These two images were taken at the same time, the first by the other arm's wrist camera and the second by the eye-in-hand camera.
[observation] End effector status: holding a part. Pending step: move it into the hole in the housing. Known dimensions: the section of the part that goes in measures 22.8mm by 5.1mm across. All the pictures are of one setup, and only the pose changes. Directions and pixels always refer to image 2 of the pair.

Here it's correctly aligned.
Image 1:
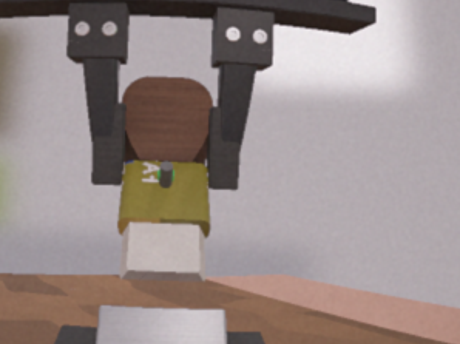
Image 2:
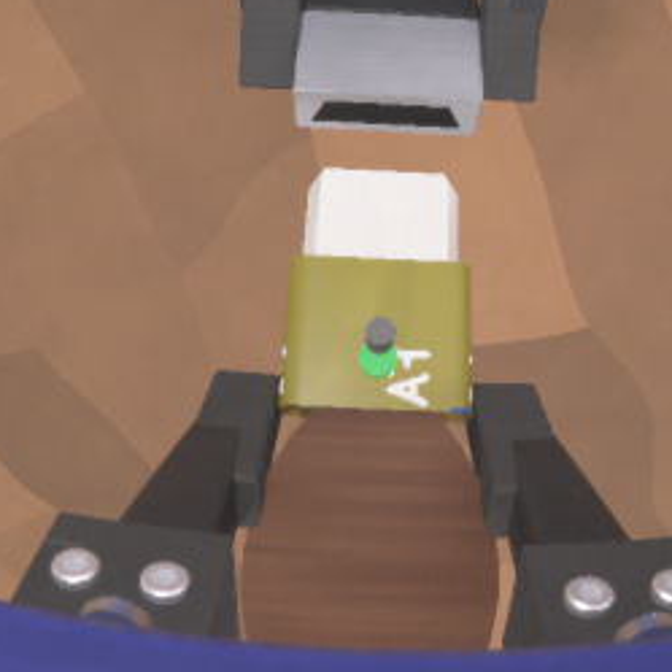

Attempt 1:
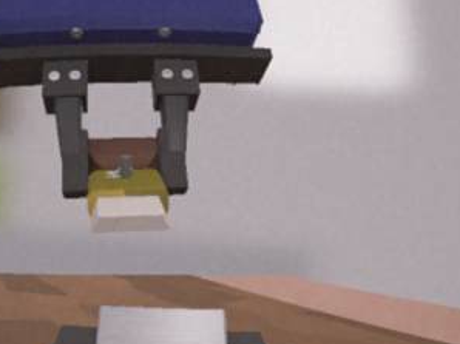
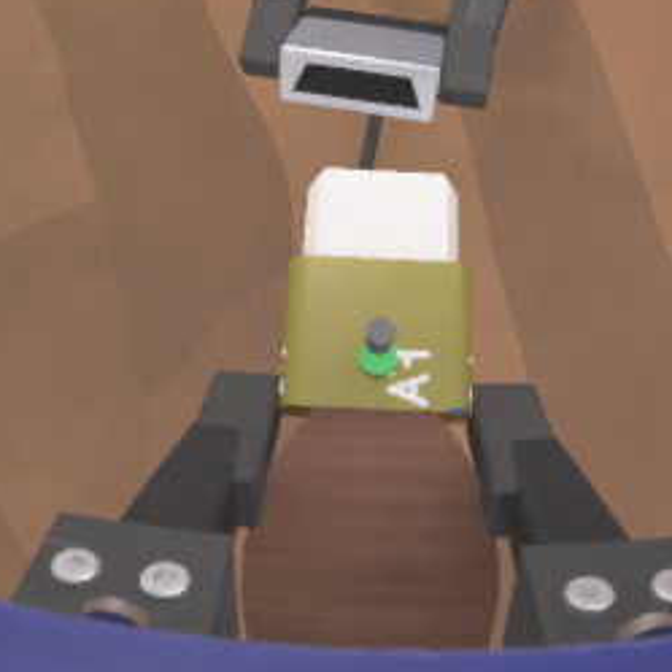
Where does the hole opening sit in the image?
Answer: (357, 85)

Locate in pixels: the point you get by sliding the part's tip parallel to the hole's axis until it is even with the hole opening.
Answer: (405, 97)

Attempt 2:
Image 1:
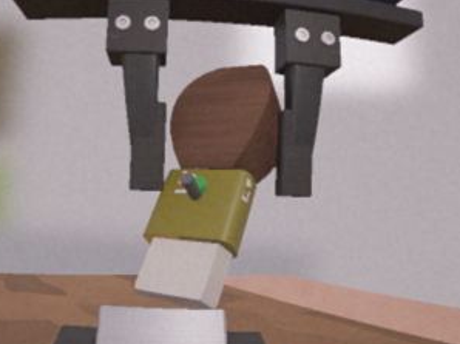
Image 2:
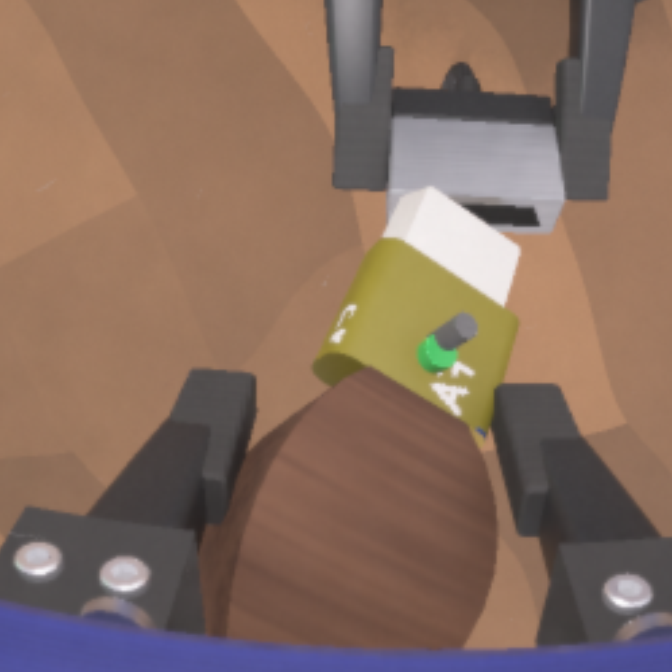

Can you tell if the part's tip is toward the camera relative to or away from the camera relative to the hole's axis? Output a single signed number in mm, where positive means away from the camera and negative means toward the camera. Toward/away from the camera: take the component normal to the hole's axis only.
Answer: -3.1

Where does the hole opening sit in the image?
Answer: (474, 214)

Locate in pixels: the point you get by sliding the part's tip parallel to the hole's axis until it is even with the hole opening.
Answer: (466, 204)

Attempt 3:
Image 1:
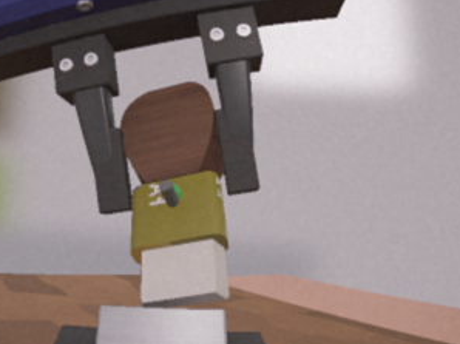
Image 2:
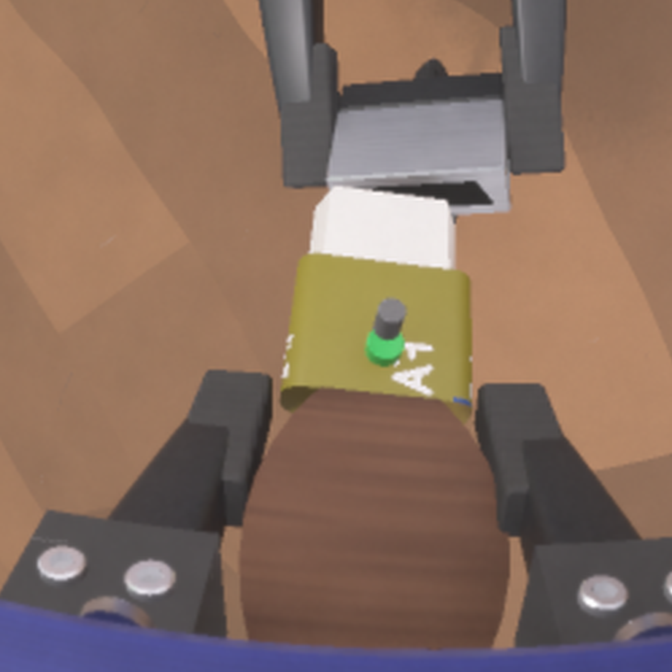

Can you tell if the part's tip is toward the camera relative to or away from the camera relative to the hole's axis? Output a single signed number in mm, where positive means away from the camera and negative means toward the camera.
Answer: -1.6

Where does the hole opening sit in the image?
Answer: (419, 196)

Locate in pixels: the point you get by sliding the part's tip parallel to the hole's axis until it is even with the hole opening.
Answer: (389, 188)

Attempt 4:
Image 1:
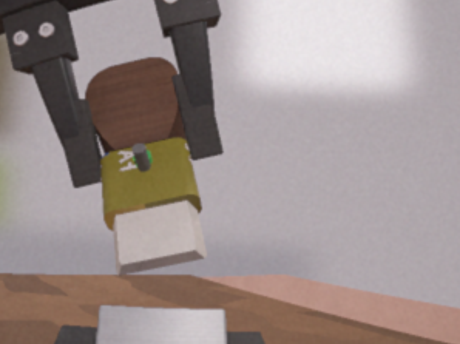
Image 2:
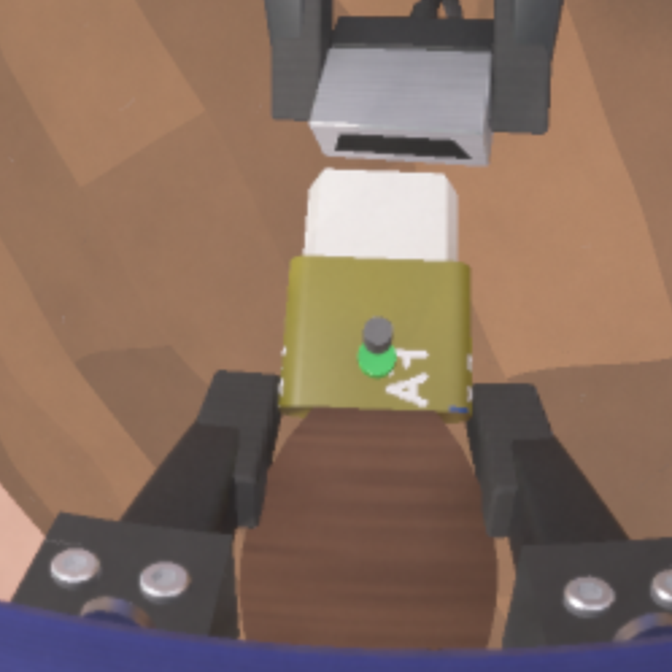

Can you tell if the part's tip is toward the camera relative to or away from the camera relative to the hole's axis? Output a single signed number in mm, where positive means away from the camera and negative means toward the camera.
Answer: -8.3

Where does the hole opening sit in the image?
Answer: (399, 145)

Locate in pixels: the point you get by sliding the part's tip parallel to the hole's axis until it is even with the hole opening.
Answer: (396, 119)

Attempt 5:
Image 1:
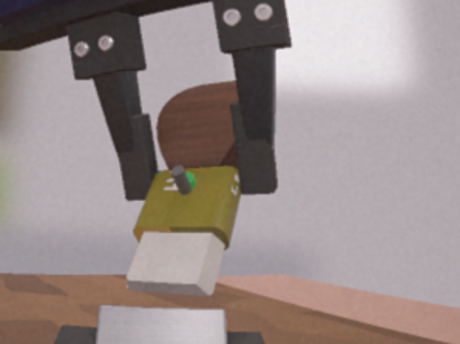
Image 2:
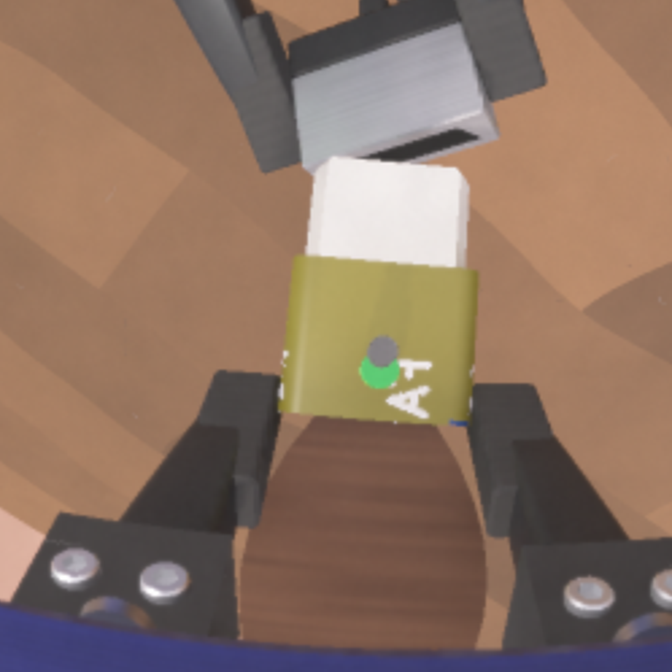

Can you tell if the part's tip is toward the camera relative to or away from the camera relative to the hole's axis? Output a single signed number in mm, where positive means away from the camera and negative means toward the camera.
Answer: -6.1

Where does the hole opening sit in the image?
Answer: (402, 153)

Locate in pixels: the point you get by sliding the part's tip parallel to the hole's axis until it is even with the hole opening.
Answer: (388, 138)
